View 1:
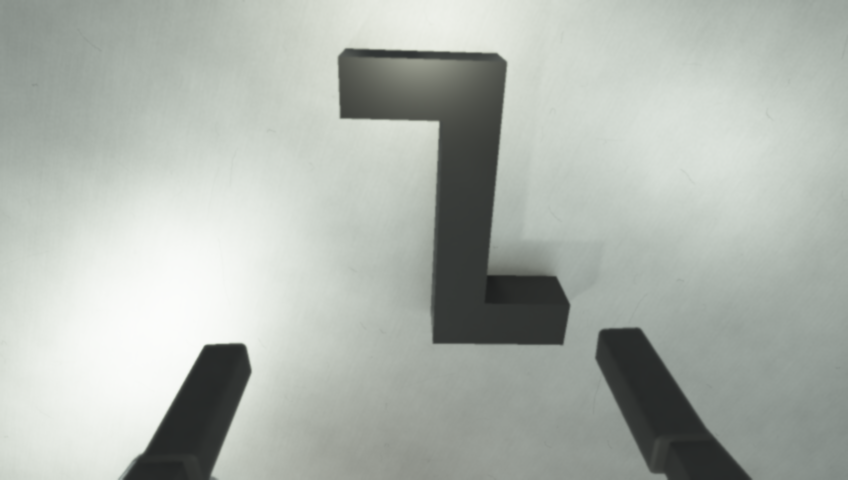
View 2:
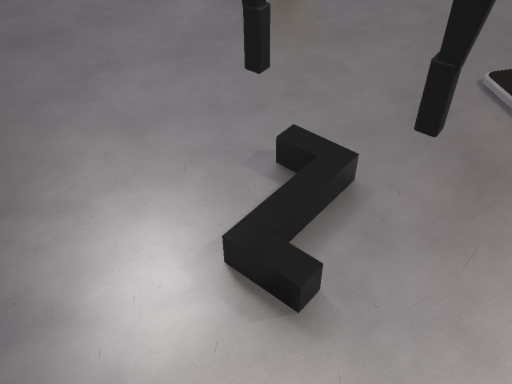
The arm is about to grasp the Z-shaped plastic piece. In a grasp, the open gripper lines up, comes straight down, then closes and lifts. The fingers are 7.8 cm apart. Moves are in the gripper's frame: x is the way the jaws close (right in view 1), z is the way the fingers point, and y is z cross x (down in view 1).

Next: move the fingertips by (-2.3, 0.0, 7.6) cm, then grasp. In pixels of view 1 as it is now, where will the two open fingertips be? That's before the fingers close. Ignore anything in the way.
(242, 222) and (463, 214)

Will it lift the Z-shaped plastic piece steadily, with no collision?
No.
